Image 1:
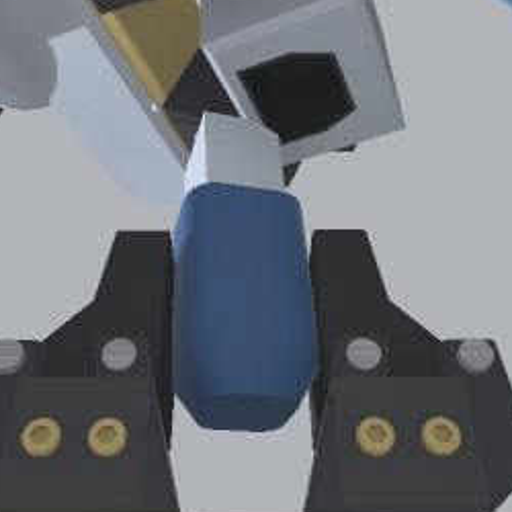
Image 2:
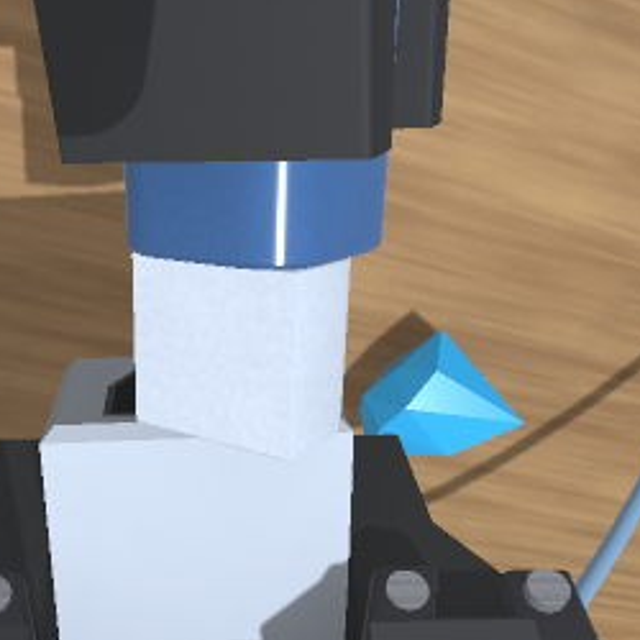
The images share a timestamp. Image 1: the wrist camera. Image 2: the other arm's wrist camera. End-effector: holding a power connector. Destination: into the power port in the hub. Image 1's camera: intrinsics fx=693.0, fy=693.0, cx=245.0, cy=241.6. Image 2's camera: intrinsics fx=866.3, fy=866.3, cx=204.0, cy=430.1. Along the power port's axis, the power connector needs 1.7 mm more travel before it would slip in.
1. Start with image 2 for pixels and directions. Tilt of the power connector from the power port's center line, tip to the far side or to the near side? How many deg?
1.2° to the near side
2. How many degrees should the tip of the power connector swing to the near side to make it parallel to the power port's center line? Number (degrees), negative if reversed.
-1.2
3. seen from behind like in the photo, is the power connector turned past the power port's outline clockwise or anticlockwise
clockwise
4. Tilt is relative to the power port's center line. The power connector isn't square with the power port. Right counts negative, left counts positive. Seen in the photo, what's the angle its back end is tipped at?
-1.6°
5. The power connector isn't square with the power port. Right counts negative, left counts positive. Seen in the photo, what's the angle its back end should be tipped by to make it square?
1.6°
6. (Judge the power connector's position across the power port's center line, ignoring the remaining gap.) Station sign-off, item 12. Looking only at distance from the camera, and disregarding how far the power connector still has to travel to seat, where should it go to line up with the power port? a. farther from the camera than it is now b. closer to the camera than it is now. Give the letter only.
a
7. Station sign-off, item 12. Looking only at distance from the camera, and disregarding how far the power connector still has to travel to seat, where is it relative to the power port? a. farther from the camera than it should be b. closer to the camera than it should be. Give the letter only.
b
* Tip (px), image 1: (231, 150)
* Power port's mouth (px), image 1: (300, 97)
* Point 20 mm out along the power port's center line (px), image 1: (309, 178)
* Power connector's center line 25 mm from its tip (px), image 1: (237, 257)
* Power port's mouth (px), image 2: (191, 388)
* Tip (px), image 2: (251, 420)
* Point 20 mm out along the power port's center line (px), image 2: (185, 216)
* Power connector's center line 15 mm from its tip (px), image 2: (255, 271)
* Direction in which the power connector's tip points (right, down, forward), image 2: [0.00, 0.94, 0.34]
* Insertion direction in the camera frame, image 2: [0.02, 0.93, 0.36]
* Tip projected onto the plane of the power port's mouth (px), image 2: (251, 436)
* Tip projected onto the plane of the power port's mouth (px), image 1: (231, 144)
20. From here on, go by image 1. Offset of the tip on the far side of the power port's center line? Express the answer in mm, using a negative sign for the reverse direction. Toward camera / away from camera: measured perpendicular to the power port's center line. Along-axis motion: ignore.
10.6
